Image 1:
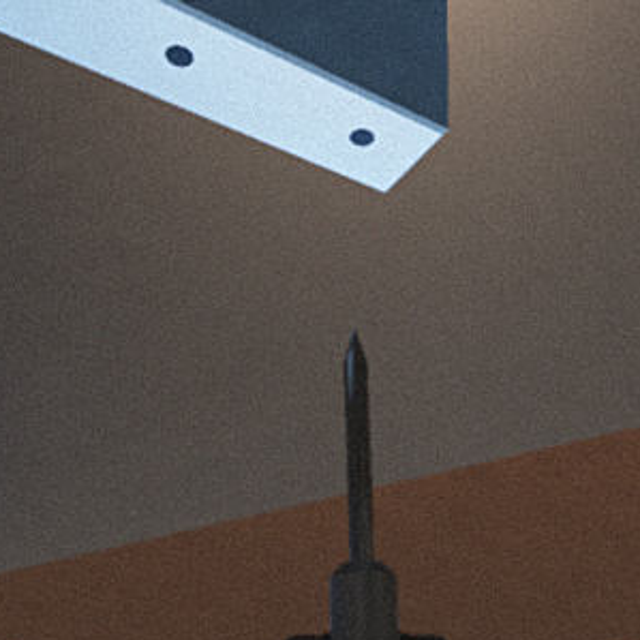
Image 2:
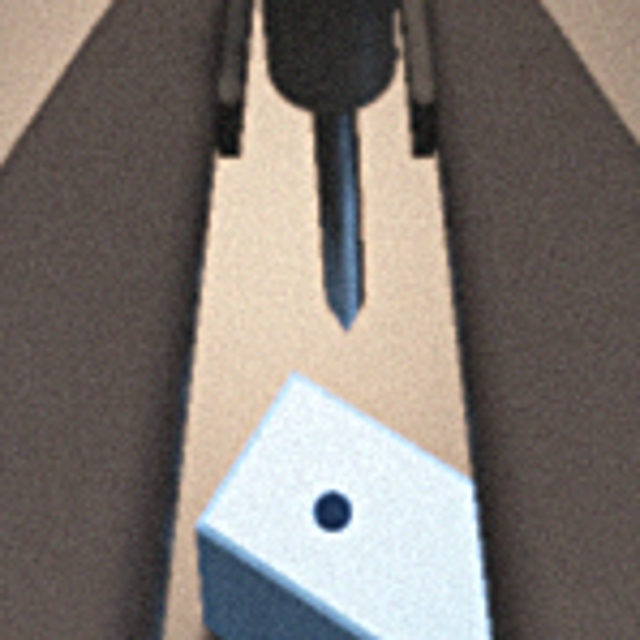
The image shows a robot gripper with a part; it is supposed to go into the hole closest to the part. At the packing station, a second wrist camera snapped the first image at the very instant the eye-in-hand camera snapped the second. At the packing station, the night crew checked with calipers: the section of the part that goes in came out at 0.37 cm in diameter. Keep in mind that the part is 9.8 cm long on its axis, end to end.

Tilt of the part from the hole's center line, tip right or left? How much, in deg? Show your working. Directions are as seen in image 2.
Tip at (346, 329)
30 mm back along its center line: (335, 128)
If it were straight, that would be at (358, 167)
The difference has a component of 26.0 px left
At about 12.77 px/mm, that's 26.0 / 12.77 = 2.0 mm
Its back end leans asin(2.0 / 30) = 4° that way, so its tip points right
Final answer: right, 4°
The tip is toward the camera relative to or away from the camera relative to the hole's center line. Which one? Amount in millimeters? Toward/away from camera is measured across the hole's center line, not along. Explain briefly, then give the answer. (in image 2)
Image 2: tip at (346, 329), hole at (332, 511)
Image 1: tip at (354, 330), hole at (362, 137)
Let g be the gap along the axis, d the offset away from image 2's camera, and s the offset to the right in image 2
s ≈ 0.1 mm
In image 2 it looks 14.9 mm out along the axis: 0.32 g + 0.95 d = 14.9
In image 1 it looks 27.8 mm out along the axis: 0.76 g + 0.65 d - 0.03 s = 27.8
Solving: g = 32.5 mm, d = 4.7 mm
Final answer: away, 4.7 mm
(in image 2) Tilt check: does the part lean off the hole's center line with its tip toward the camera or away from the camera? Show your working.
If it were straight, the part would be seen about 24° from end-on
It's seen about 30° from end-on
Its back end leans 30 - 24 = 6° away from the camera, so its tip points toward the camera
Final answer: toward
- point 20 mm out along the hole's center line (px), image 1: (358, 243)
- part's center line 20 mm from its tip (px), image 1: (358, 454)
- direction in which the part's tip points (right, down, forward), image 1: [-0.04, -0.98, 0.20]
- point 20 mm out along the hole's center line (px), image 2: (338, 435)
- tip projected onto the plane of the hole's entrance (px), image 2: (336, 463)
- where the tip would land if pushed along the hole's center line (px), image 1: (359, 157)
